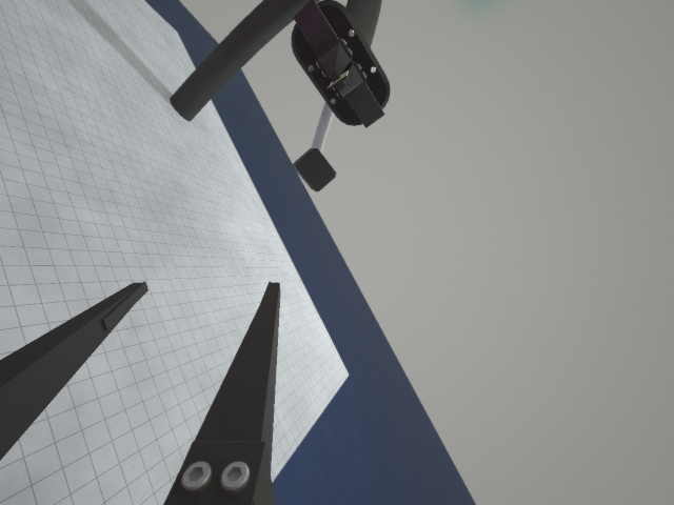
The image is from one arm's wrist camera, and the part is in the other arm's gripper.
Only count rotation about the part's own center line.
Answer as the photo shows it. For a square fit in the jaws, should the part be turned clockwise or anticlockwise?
anticlockwise
